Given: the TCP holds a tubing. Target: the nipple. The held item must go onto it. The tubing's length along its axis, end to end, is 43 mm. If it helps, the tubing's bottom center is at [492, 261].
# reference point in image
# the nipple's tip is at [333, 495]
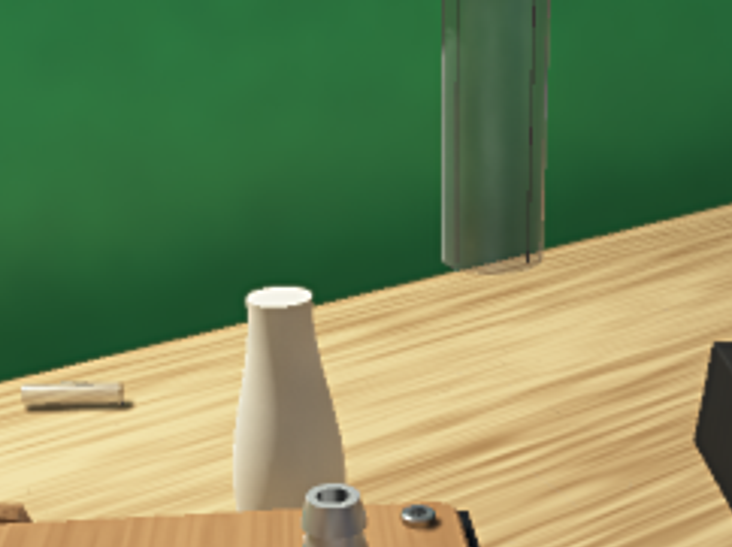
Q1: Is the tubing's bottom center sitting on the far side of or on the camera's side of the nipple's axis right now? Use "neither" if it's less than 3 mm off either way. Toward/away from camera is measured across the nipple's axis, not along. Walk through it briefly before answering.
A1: Bottom at [492, 261], nipple at [333, 495]
Gap along the axis ≈ 22.3 mm
Pushed straight on, it lands at [489, 447]
Its miss has a component of 47.5 px away from the camera
Scale that way ≈ 4.0 px/mm
Offset = 47.5 / 4.0 = 11.9 mm
Final answer: Far side
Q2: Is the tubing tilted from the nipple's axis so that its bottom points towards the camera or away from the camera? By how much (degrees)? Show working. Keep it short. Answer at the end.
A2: Bottom at [492, 261]
20 mm back along its center line: [494, 71]
If it were straight, that would be at [494, 71]
The difference has a component of 0.0 px towards the camera
At about 1.44 px/mm, that's 0.0 / 1.44 = 0.0 mm
Its upper end leans asin(0.0 / 20) = 0° that way
Final answer: 0°
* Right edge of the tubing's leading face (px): [542, 260]
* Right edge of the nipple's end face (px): [359, 495]
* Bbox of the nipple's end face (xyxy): [306, 483, 359, 508]
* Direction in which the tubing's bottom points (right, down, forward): [0.05, 0.93, 0.37]
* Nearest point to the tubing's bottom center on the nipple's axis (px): [324, 298]
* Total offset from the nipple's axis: 21.1 mm
